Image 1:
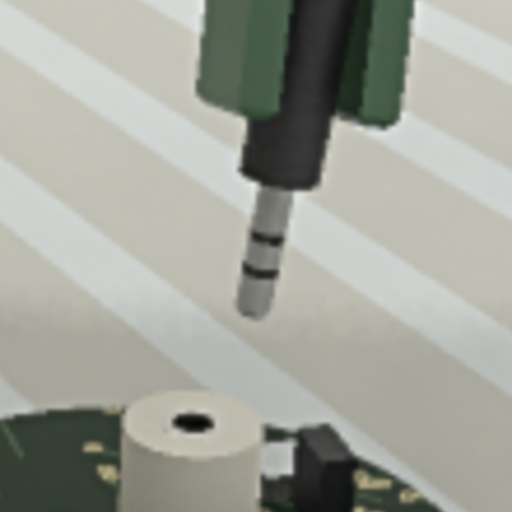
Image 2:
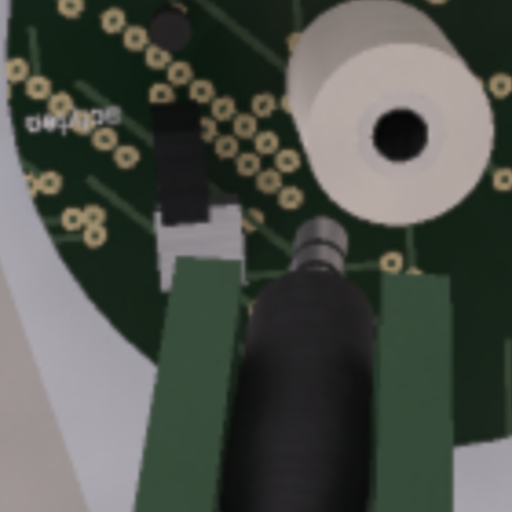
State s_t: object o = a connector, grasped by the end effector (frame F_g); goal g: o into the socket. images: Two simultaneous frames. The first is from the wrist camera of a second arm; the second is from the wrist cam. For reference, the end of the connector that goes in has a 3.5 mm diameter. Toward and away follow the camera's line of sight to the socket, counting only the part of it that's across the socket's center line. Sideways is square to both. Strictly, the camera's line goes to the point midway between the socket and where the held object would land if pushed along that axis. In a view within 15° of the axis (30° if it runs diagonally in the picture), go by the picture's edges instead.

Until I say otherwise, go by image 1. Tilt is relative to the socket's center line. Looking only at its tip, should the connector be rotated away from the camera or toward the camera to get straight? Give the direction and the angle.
Away from the camera, 6°
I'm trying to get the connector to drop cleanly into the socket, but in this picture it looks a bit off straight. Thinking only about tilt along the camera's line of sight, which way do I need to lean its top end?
Toward the camera
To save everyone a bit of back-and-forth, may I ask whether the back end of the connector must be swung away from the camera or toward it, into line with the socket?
Toward
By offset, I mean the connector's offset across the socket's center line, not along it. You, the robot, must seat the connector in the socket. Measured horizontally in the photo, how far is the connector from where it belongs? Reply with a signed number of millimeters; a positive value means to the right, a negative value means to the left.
+5 mm
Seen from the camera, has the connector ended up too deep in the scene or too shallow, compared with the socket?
Too deep
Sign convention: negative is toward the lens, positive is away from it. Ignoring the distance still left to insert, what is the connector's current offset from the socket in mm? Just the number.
6
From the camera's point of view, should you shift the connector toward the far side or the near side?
The near side
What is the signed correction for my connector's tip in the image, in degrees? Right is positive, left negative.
7°
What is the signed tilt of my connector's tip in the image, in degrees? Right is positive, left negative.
-7°
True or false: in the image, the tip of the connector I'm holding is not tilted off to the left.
False
